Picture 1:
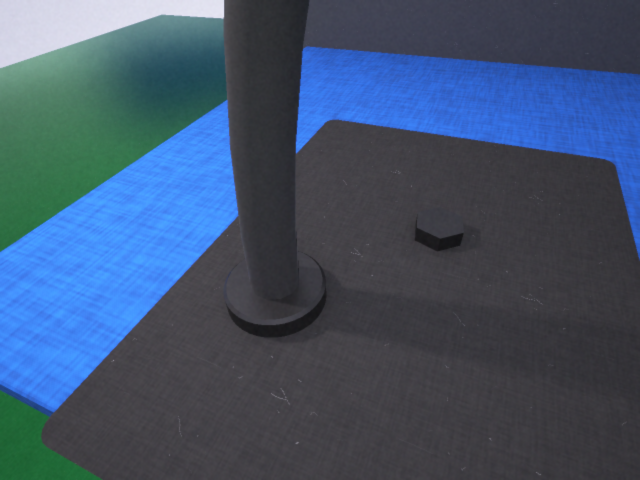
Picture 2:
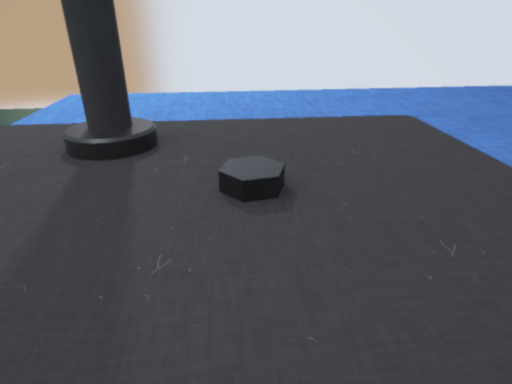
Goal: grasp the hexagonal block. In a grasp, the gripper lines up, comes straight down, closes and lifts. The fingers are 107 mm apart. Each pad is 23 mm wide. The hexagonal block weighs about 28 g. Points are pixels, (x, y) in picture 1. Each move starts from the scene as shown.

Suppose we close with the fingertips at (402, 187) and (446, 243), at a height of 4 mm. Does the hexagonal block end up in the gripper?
No

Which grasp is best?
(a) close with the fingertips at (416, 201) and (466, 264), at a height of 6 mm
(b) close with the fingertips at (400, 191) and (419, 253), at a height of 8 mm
(a)

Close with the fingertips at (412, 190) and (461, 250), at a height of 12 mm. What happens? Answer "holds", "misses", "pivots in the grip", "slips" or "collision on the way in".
holds

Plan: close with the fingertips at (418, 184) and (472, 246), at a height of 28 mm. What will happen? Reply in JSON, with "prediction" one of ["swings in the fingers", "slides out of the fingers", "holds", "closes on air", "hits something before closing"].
{"prediction": "closes on air"}

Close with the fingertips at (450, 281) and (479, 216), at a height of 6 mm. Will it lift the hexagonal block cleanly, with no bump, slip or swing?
No

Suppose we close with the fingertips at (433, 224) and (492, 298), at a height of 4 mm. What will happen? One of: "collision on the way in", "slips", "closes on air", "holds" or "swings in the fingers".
collision on the way in

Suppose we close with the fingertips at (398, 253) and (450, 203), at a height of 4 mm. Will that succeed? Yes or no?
Yes

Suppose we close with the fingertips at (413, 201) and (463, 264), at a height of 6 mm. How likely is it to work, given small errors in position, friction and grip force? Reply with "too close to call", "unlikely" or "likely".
likely

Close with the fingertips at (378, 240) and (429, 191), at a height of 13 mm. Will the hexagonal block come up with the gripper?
No
